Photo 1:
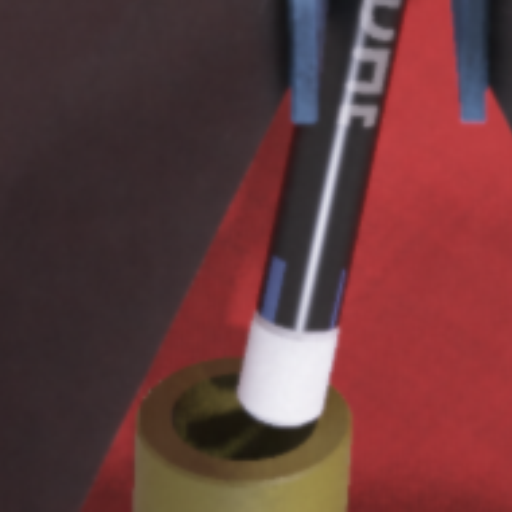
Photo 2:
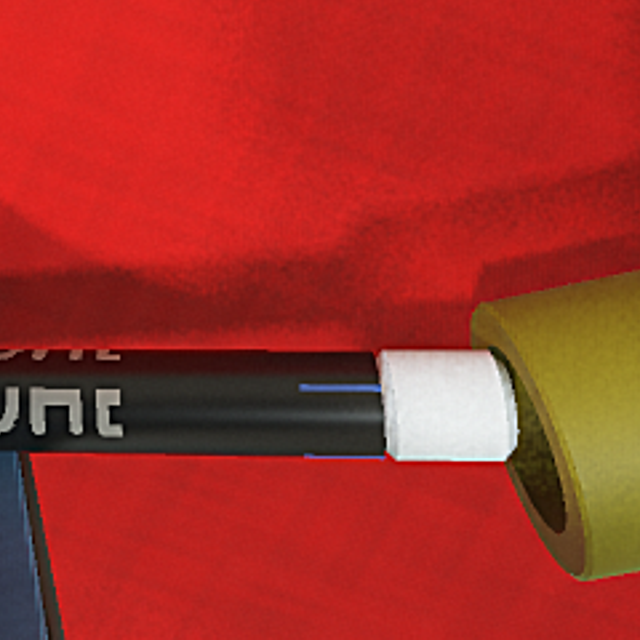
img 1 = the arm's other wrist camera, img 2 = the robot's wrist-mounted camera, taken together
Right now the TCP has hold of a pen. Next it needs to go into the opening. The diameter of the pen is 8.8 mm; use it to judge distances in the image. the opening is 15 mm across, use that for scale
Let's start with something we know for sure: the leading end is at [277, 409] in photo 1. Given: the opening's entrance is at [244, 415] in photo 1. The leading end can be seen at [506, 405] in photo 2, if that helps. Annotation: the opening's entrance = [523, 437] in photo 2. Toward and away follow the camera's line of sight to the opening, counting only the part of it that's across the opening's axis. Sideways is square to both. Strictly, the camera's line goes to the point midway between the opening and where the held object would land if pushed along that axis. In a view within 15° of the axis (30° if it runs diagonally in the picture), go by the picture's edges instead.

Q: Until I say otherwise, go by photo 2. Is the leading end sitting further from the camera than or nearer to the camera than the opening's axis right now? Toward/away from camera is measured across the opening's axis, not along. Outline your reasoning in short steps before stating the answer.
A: Photo 2: leading end at [506, 405], opening at [523, 437]
Photo 1: leading end at [277, 409], opening at [244, 415]
Let g be the gap along the axis, d the offset away from photo 2's camera, and s the offset downward in photo 2
s ≈ -2.6 mm
In photo 2 it looks 0.3 mm out along the axis: 0.97 g + 0.23 d = 0.3
In photo 1 it looks 3.4 mm across the axis (right is positive): -0.6 d - 0.8 s = 3.4
Solving: g = 0.8 mm, d = -2.2 mm
So: Nearer
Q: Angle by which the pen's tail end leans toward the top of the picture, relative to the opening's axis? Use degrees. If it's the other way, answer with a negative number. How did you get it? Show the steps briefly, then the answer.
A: Leading end at [506, 405]
30 mm back along its center line: [146, 401]
If it were straight, that would be at [157, 476]
The difference has a component of 75.4 px toward the top of the picture
At about 12.44 px/mm, that's 75.4 / 12.44 = 6.1 mm
Its tail end leans asin(6.1 / 30) = 12° that way, so its leading end points toward the bottom of the picture
So: +12
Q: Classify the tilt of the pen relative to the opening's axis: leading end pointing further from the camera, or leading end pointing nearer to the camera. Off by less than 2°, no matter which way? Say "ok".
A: ok
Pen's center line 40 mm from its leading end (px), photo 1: [356, 34]
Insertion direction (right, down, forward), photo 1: [-0.06, 0.96, 0.27]
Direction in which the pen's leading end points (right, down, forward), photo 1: [-0.20, 0.97, 0.12]
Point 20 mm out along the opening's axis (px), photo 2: [288, 483]
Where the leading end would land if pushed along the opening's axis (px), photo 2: [516, 403]
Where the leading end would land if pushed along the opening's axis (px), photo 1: [277, 416]
